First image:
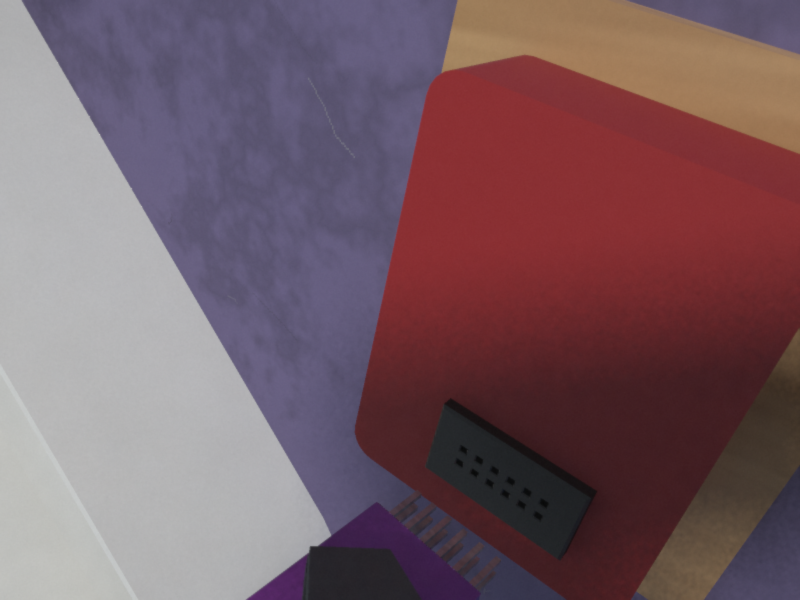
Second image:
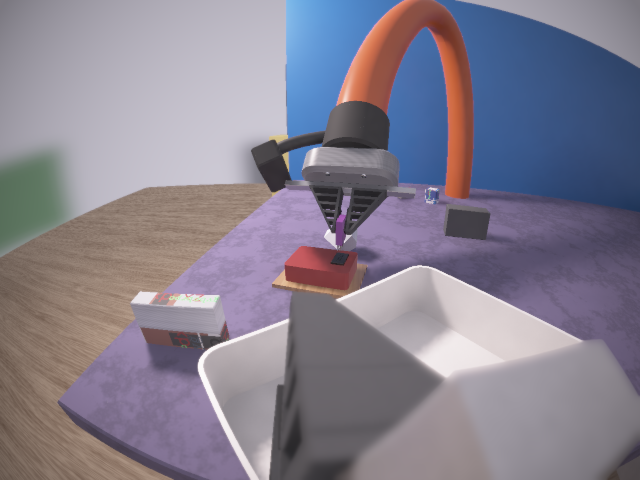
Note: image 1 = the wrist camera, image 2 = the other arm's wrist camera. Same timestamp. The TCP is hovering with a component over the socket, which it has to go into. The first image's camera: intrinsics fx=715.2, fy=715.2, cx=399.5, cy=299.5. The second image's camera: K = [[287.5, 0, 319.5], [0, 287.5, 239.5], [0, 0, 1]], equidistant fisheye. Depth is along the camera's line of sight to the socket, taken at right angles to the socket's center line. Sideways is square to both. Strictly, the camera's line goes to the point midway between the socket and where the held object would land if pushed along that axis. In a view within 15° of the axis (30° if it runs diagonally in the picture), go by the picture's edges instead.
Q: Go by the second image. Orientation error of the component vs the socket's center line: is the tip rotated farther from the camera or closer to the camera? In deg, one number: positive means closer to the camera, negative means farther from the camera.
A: -6
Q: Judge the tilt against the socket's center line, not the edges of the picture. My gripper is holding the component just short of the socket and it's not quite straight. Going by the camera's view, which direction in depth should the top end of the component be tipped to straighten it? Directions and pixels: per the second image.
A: Away from the camera
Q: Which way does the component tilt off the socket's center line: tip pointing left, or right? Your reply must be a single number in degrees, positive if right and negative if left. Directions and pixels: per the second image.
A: -1
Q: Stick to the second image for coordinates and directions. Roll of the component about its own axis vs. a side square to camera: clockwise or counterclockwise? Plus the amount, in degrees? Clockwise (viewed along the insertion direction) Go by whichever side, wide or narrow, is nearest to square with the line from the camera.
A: Hard to tell from this view: probably between 23 deg clockwise and 10 deg counterclockwise. I'd look again from closer, or from another side.
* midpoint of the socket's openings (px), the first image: x=499, y=482
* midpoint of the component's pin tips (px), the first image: x=455, y=532
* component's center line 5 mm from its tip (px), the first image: x=428, y=555
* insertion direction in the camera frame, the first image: [0.59, -0.35, 0.73]
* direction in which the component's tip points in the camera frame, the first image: [0.67, -0.33, 0.66]
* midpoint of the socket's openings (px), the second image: x=340, y=257
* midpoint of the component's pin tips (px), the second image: x=340, y=247
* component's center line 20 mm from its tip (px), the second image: x=341, y=228
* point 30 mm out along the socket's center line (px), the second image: x=340, y=228
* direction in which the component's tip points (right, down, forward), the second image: [0.00, 0.88, 0.48]
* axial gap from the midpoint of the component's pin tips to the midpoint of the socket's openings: 11 mm
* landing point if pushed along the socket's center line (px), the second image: x=340, y=257
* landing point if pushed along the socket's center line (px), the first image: x=499, y=483
